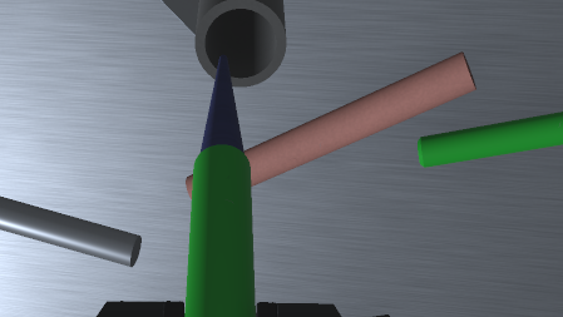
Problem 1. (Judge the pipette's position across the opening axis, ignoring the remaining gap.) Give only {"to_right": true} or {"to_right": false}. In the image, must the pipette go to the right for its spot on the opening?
{"to_right": true}

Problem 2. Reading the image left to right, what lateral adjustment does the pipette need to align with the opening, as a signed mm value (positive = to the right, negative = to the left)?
+2.9 mm
